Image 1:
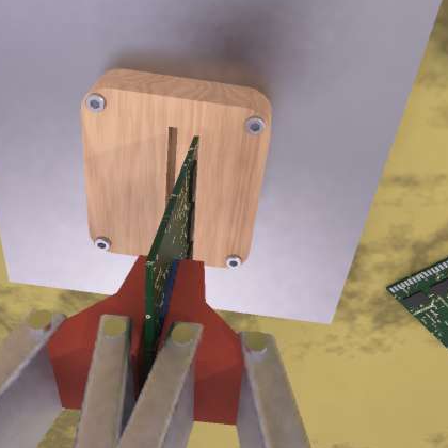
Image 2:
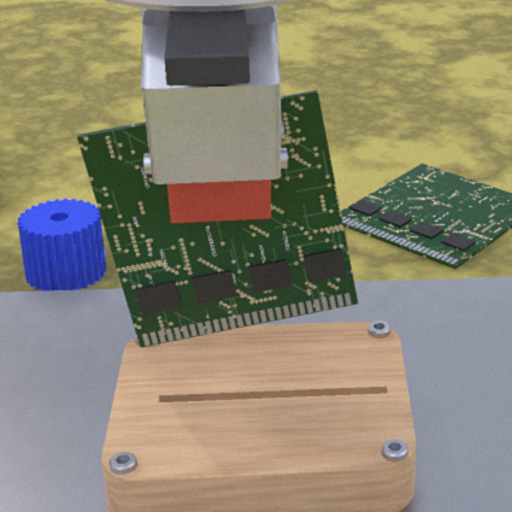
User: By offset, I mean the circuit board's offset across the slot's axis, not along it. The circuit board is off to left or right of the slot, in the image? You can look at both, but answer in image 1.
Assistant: Right
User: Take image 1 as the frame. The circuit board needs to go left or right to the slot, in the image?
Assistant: Left
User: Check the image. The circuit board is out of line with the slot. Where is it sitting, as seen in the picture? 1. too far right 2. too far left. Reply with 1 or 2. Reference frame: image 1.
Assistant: 1
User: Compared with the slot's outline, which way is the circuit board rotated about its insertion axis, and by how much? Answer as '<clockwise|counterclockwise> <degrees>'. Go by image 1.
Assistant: counterclockwise 3
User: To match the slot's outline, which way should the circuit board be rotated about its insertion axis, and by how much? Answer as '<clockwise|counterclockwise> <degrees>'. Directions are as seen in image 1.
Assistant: clockwise 3
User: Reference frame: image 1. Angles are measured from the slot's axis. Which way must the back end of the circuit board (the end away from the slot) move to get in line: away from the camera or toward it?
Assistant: Away from the camera
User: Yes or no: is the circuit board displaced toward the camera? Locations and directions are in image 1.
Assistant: Yes
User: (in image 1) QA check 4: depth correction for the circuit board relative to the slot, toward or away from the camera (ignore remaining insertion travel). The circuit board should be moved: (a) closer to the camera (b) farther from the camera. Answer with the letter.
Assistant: b
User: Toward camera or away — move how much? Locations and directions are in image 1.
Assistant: 7.3 mm away from the camera.
